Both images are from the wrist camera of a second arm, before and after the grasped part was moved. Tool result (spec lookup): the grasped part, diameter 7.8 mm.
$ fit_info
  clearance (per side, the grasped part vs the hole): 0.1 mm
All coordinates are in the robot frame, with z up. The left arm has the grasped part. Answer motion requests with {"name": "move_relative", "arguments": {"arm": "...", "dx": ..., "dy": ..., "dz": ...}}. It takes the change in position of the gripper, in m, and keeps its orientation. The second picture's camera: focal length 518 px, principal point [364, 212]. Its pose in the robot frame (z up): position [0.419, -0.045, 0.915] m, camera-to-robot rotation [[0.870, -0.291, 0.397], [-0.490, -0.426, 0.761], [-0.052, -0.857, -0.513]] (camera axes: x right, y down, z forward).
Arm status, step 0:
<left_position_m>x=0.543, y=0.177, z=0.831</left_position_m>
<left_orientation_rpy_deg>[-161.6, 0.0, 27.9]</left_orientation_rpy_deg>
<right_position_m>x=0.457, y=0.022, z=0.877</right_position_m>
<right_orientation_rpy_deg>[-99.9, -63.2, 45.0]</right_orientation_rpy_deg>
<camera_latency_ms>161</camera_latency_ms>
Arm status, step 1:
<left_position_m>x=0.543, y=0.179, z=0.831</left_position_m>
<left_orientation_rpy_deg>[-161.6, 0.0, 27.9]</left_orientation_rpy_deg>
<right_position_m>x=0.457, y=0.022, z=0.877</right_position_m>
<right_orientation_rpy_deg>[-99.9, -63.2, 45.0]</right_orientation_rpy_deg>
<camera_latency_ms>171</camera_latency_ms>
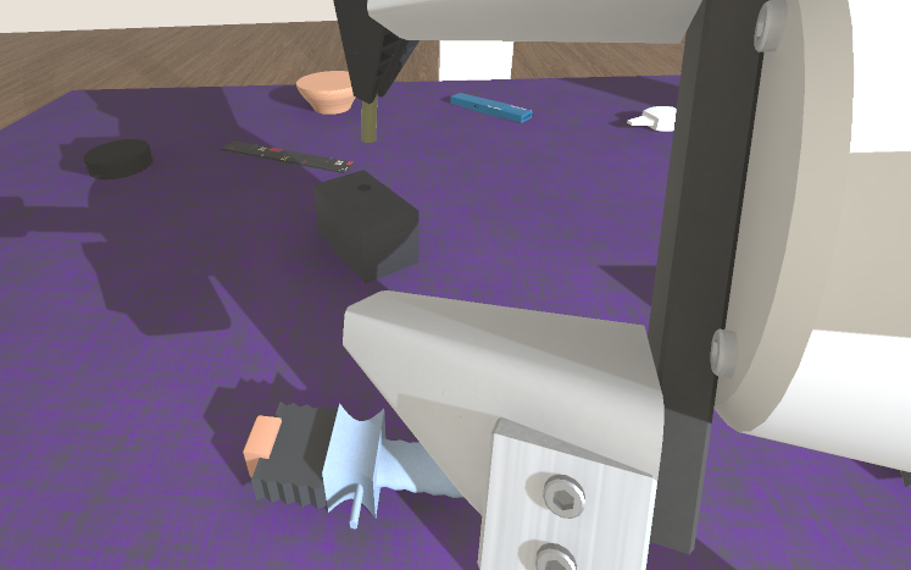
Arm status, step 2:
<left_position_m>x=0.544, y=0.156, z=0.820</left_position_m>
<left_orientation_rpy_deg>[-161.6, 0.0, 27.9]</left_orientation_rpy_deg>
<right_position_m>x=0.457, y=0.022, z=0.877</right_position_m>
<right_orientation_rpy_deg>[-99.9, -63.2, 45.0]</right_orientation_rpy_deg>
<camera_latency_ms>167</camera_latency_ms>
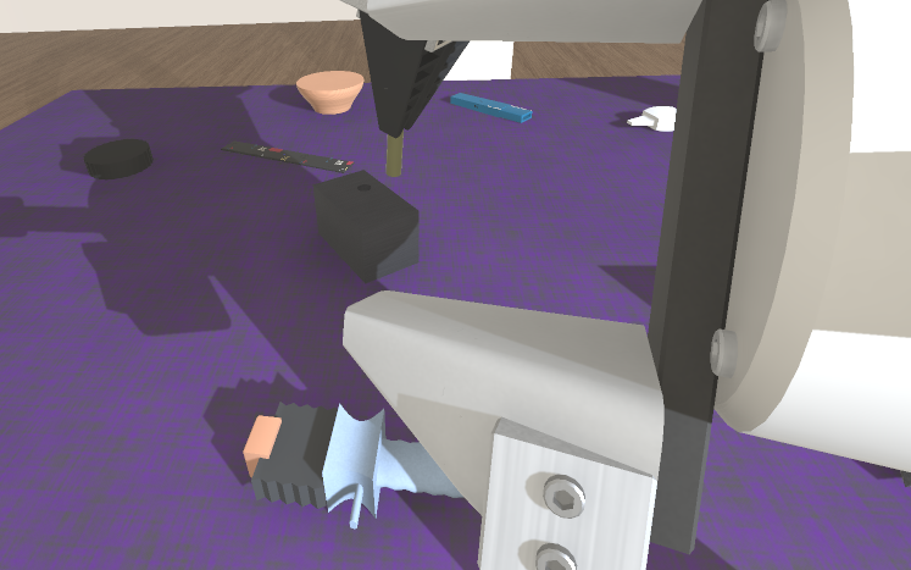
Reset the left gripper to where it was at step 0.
{"name": "move_relative", "arguments": {"arm": "left", "dx": -0.001, "dy": 0.021, "dz": 0.011}}

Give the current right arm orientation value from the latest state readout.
[-99.9, -63.2, 45.0]
